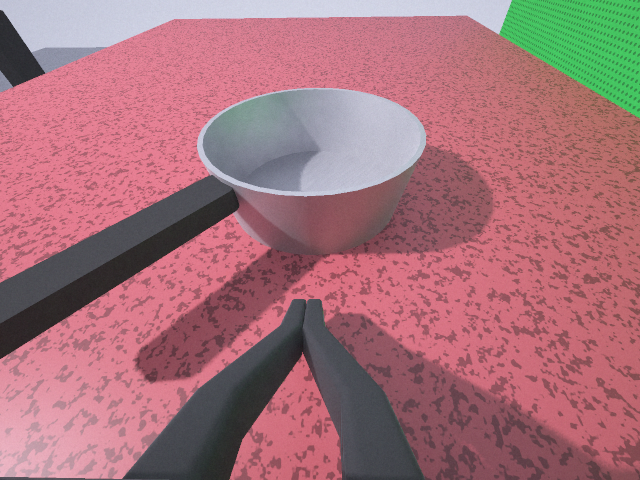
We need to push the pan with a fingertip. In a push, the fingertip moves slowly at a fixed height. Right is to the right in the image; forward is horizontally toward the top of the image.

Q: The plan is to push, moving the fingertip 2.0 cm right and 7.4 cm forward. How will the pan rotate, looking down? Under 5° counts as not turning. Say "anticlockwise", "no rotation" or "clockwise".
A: anticlockwise
